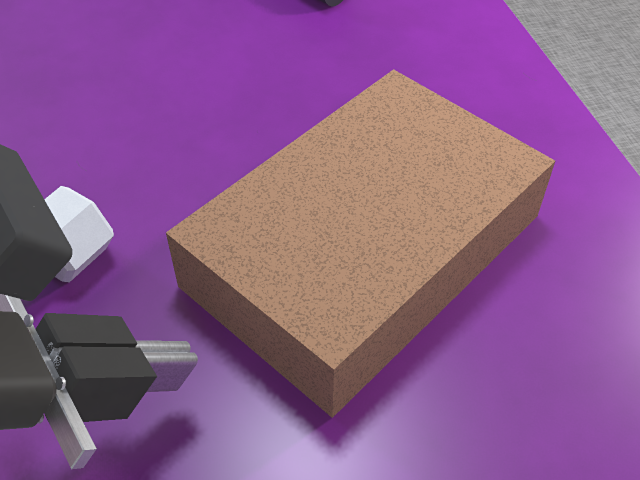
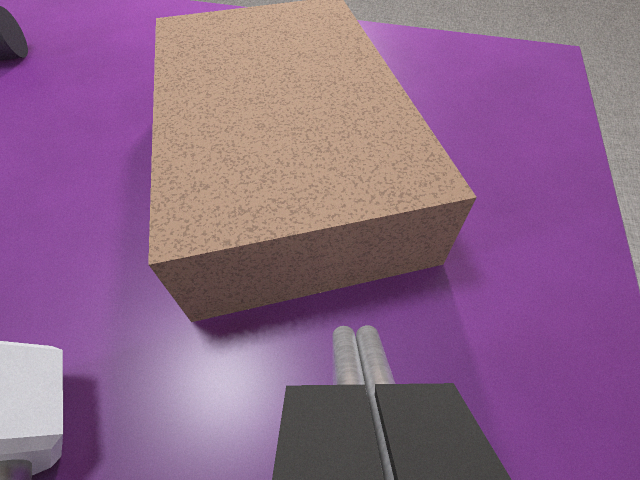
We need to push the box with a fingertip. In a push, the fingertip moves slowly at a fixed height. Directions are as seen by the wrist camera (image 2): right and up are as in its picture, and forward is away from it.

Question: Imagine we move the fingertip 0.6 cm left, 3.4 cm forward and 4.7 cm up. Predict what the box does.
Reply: It slides along with almost no turn.
